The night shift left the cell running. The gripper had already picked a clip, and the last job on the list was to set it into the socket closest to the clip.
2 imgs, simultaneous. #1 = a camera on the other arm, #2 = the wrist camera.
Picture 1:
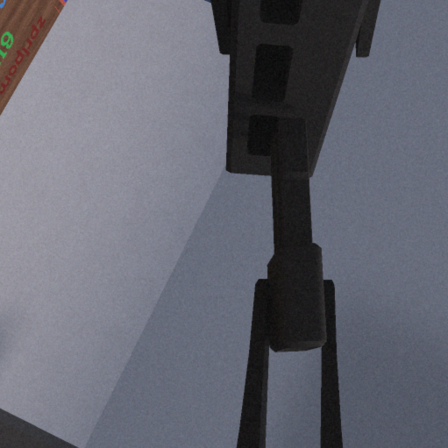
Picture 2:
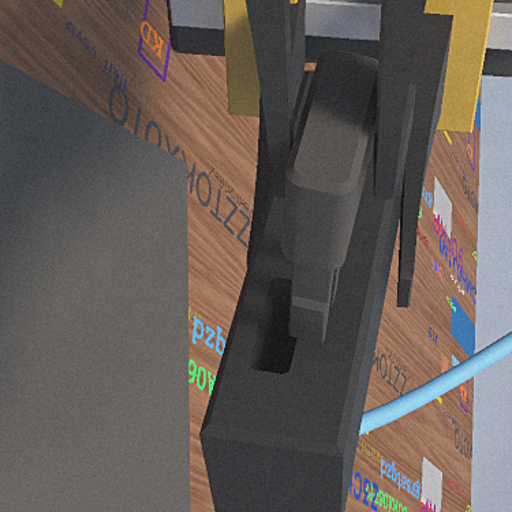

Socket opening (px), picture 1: (262, 136)
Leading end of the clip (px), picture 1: (287, 132)
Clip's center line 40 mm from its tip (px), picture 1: (295, 317)
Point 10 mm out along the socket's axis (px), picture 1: (260, 176)
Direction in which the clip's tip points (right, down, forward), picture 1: [-0.05, -0.96, 0.29]
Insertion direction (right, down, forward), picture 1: [0.02, -0.90, 0.43]
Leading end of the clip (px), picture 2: (316, 296)
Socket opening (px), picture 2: (279, 324)
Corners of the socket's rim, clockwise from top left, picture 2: (271, 276), (311, 282), (288, 375), (246, 368)
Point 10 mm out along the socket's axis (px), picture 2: (277, 286)
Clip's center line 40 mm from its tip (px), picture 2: (333, 146)
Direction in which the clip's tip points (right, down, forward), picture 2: [-0.08, 0.42, 0.90]
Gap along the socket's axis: 1.5 mm
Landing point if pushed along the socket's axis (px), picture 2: (316, 302)
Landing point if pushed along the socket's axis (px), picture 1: (287, 126)
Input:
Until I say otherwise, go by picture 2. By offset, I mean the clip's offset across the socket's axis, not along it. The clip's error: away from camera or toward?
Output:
Away from the camera.
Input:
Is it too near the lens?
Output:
No
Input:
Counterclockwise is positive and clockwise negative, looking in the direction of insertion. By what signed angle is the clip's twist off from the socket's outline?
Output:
-2°
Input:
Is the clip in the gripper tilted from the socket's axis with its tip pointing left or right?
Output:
Left
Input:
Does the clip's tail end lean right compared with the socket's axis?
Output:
Yes
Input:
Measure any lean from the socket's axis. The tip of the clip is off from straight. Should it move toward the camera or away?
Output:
toward
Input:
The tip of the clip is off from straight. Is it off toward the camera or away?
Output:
away
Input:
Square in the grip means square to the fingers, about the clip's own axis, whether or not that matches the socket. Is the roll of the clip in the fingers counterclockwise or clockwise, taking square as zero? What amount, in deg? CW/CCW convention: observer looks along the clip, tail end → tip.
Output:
Clockwise, 12°
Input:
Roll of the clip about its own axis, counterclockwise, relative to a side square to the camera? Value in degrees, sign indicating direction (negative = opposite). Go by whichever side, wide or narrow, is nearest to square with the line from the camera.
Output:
-7
